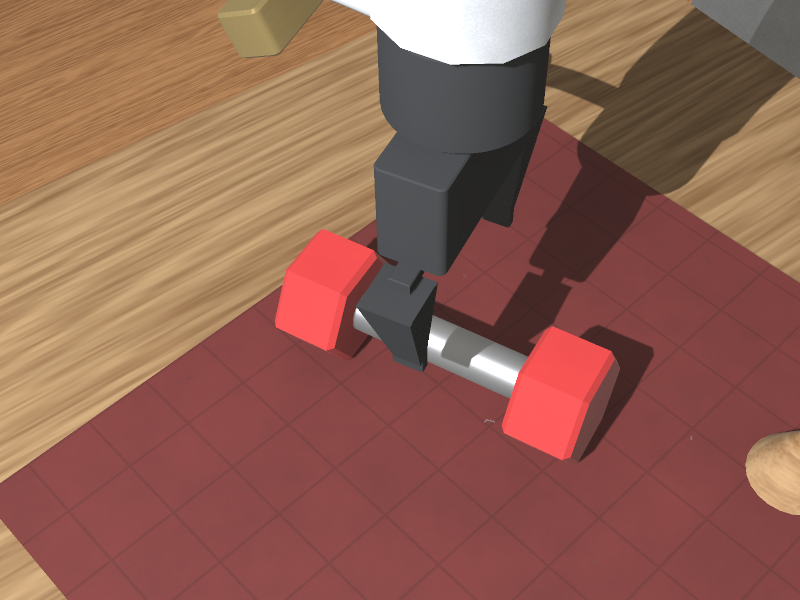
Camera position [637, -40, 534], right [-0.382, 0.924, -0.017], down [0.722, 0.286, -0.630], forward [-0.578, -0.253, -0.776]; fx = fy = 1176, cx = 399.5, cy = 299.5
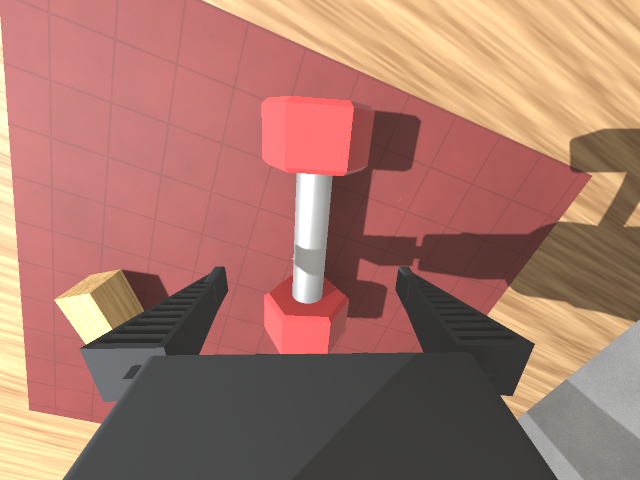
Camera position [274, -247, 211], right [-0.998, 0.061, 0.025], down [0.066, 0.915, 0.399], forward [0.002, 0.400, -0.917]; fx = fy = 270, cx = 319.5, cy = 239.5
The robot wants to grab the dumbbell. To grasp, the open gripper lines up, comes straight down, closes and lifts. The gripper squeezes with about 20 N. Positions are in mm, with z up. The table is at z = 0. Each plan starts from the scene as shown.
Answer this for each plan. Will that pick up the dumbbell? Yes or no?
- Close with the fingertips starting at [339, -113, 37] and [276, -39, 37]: No
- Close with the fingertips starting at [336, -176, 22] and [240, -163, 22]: Yes
